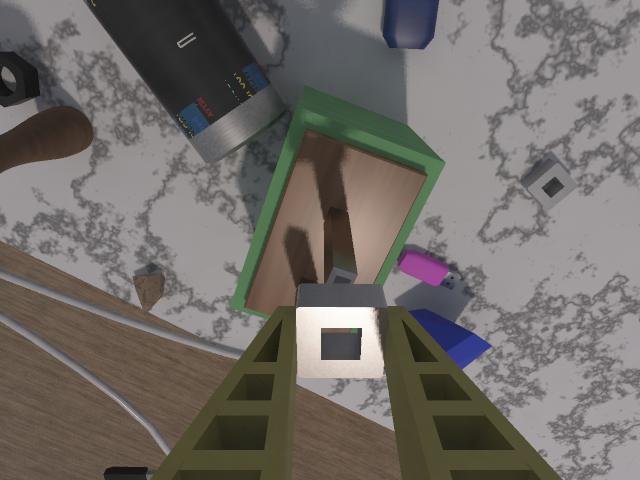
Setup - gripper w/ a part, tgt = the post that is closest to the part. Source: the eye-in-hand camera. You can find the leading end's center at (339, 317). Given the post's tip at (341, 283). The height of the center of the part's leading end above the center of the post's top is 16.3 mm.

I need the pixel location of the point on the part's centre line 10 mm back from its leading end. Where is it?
(340, 341)
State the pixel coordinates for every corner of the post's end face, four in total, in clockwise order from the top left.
(336, 275), (351, 279), (345, 292), (330, 287)
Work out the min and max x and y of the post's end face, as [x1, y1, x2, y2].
[330, 275, 351, 292]
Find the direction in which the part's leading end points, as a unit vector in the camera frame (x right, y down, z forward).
[0.01, -0.43, 0.90]
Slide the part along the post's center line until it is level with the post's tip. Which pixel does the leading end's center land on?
(337, 286)
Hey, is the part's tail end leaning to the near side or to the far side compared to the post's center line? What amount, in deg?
0°
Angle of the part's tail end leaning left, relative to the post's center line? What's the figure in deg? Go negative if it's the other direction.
0
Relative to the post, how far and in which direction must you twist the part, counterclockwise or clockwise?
Twist it 20° clockwise.
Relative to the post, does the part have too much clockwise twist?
No.
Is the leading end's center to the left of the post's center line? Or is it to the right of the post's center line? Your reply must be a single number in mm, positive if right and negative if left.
-1.1
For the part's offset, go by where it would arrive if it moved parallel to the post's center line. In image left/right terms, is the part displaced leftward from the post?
Yes
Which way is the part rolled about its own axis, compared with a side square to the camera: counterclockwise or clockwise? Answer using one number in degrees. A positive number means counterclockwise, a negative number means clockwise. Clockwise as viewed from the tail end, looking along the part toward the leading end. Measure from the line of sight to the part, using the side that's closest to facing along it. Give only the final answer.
-4
